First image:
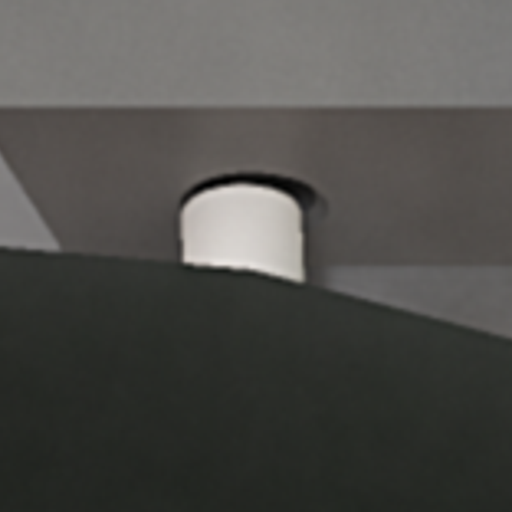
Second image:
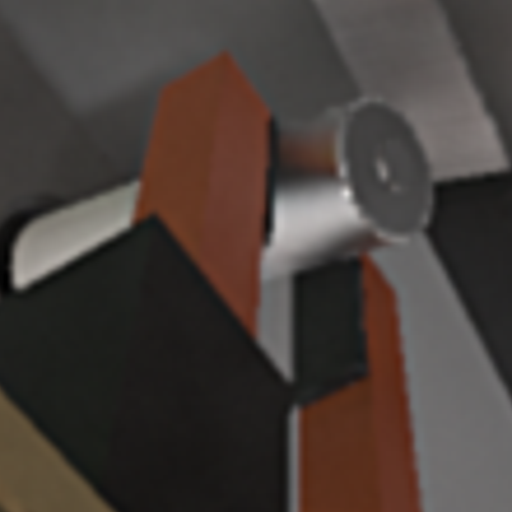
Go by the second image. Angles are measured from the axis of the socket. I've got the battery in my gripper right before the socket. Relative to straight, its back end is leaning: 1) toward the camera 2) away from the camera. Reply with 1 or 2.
1
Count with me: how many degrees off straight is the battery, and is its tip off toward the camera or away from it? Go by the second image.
3 degrees, away from the camera.
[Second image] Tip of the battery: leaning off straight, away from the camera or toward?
Away
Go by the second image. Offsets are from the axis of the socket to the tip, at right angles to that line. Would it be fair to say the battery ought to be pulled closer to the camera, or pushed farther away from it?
pulled
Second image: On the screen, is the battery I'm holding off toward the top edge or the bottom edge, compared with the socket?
bottom
